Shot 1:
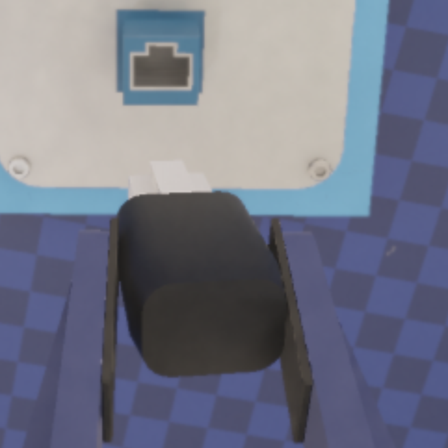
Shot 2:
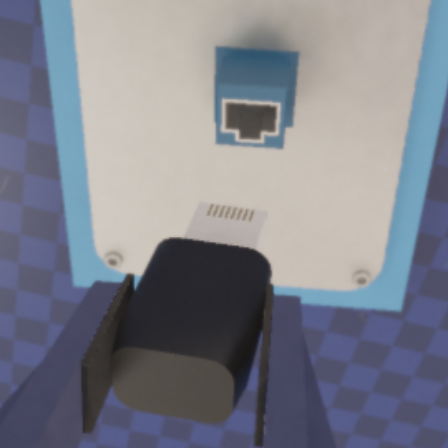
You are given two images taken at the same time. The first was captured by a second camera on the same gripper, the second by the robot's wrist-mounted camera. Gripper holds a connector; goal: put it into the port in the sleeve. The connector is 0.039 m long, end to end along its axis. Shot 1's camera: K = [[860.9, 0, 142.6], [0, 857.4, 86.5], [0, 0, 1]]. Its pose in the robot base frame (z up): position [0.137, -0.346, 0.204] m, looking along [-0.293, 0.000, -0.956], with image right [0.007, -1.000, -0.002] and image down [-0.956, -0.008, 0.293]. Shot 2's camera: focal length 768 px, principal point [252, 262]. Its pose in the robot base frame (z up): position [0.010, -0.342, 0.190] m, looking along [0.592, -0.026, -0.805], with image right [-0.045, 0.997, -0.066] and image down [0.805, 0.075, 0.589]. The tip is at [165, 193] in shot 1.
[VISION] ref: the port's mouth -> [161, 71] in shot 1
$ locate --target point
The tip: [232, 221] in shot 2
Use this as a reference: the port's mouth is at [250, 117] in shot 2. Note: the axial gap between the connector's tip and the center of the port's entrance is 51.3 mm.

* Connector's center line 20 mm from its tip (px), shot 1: [186, 251]
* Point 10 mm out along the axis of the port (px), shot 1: [162, 85]
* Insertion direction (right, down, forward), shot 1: [0.00, -0.29, 0.96]
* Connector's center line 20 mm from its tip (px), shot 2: [205, 295]
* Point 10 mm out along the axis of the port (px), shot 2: [247, 137]
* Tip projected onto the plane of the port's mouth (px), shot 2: [252, 96]
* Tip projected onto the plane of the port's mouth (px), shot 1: [159, 94]

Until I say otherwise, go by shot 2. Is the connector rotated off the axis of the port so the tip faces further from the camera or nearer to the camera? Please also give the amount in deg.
2° nearer

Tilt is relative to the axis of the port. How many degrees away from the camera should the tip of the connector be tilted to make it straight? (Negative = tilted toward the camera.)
2°

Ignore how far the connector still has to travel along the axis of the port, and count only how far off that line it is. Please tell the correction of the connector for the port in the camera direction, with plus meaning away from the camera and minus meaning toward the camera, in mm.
+5.1 mm

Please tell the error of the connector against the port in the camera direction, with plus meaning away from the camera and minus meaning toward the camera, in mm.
-5.1 mm

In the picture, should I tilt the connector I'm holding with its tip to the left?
Yes

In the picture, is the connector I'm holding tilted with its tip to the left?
No
